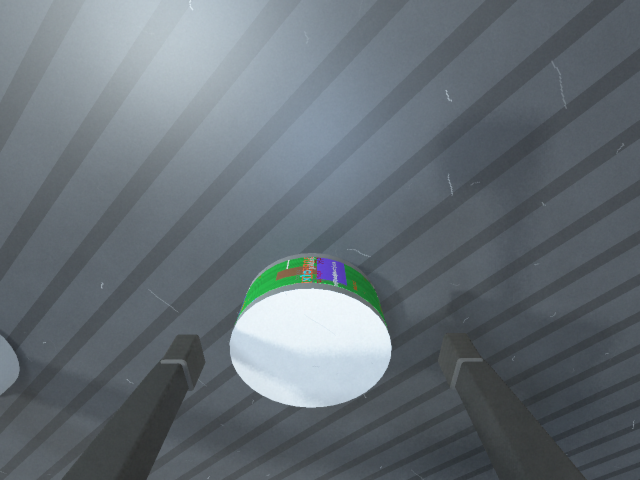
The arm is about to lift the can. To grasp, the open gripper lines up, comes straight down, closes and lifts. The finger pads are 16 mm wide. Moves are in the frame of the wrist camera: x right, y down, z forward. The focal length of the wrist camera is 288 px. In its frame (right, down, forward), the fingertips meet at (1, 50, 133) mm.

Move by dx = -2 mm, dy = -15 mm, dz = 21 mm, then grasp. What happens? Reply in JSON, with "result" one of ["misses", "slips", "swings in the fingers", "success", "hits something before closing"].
{"result": "success"}

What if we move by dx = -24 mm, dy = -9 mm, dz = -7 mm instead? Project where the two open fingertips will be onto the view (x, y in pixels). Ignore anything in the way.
(141, 334) and (392, 333)
